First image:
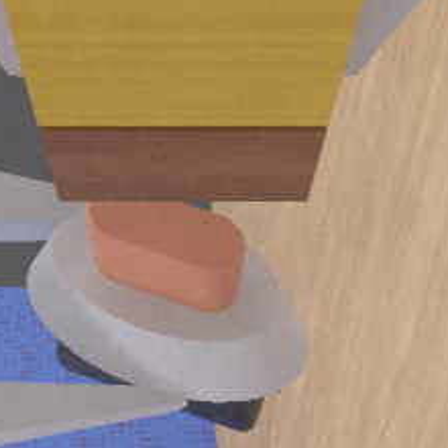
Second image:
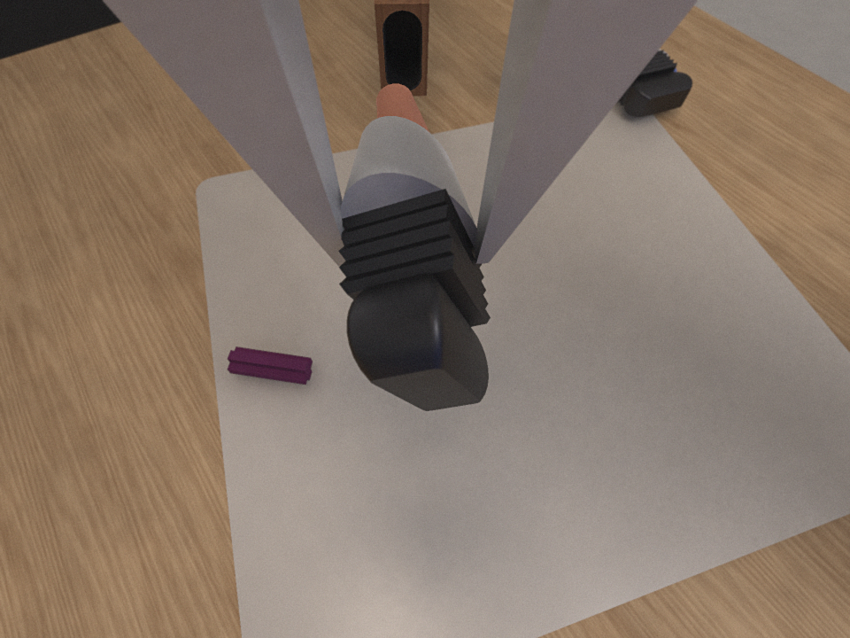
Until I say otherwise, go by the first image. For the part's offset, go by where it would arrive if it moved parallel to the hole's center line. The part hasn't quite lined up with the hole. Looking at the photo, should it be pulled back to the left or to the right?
It should be pulled back to the right.
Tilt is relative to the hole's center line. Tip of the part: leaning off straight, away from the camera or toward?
Away
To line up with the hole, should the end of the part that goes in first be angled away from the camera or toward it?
toward
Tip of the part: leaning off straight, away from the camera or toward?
Away
